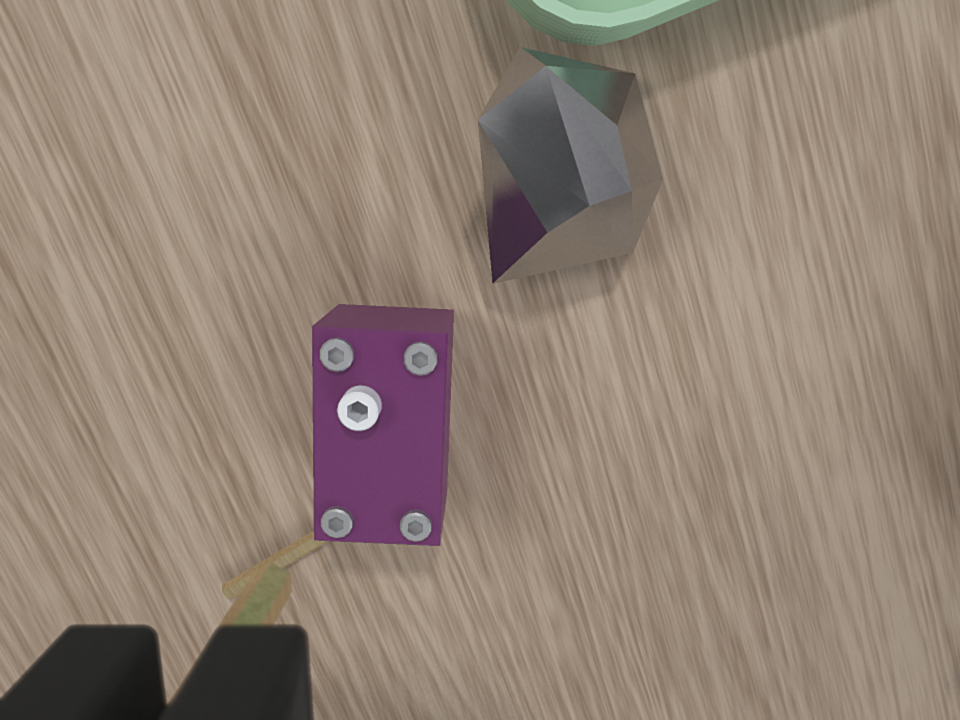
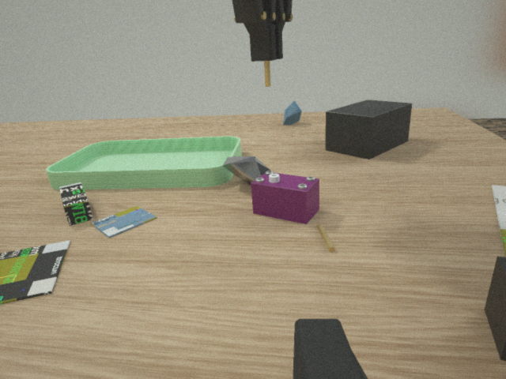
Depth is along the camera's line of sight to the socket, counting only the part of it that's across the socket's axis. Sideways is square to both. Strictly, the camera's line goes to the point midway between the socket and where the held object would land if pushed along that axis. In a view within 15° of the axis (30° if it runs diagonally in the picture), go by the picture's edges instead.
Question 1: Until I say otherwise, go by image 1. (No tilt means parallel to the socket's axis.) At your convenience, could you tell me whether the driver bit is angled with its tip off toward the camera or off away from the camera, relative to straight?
Toward
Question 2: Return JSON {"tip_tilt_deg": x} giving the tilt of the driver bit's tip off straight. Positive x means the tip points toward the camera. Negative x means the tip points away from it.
{"tip_tilt_deg": 3.2}
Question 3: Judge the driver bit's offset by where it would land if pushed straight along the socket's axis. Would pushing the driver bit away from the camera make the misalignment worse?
No
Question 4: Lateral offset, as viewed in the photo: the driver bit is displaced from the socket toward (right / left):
Right
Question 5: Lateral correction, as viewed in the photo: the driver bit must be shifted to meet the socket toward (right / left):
Left
